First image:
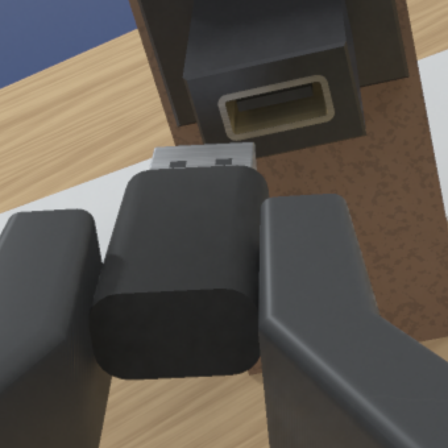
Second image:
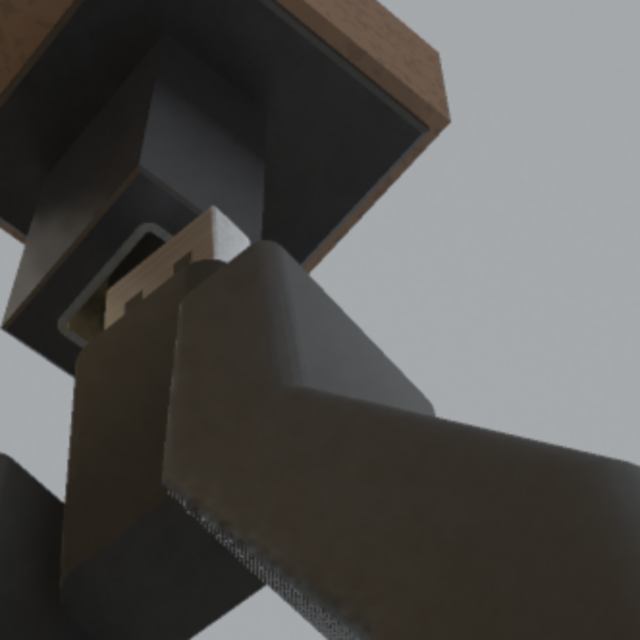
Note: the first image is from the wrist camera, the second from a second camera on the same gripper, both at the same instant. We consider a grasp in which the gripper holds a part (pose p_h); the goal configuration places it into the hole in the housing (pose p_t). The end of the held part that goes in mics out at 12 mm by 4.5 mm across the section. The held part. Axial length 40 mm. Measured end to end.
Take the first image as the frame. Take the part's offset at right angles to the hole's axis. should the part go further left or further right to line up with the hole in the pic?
further right

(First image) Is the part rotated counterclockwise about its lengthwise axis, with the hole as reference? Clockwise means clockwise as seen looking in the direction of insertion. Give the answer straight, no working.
No

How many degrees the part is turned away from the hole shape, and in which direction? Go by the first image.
10° clockwise

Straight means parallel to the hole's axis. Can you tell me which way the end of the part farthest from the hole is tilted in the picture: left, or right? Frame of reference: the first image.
Left

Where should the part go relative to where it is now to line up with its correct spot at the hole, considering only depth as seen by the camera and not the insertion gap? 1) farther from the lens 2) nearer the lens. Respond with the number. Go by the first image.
2

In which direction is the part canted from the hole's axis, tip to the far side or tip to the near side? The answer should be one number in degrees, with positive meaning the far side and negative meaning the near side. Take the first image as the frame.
4

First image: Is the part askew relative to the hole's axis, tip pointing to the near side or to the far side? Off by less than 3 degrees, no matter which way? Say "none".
Far side
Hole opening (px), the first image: (276, 108)
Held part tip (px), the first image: (206, 161)
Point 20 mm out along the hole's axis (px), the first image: (277, 185)
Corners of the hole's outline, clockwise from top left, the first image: (224, 101), (320, 80), (328, 114), (233, 135)
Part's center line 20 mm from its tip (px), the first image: (193, 237)
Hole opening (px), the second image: (128, 294)
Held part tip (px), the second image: (177, 265)
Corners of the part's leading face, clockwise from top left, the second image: (105, 291), (213, 202), (251, 240), (143, 325)
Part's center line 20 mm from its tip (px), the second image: (178, 400)
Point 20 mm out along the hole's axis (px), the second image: (107, 412)
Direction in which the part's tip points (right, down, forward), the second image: [-0.09, -0.60, 0.80]
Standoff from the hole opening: 9.0 mm
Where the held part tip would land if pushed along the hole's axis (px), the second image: (184, 218)
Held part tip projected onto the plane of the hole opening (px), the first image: (209, 127)
